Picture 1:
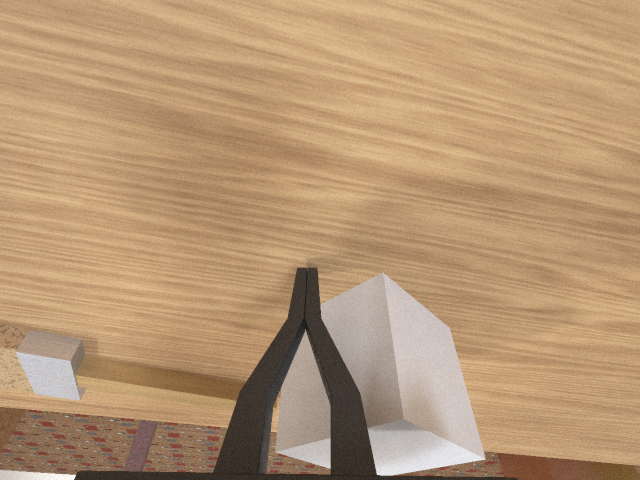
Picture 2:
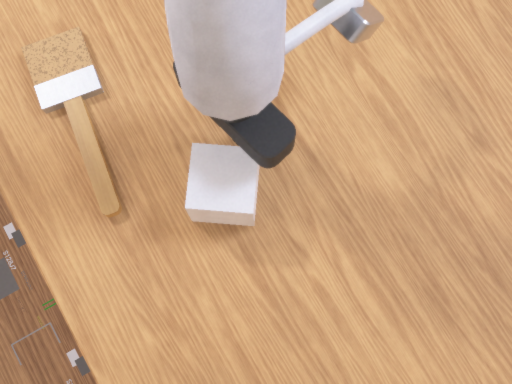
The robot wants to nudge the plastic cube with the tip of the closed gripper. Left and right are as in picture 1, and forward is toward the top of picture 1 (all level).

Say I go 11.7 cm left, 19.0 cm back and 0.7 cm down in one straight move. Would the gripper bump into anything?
Yes.
